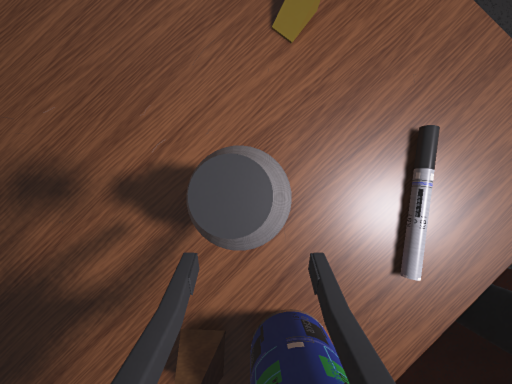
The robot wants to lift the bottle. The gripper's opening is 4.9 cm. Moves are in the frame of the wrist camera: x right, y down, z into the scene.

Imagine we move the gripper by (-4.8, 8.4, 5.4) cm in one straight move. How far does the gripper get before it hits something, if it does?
All the way
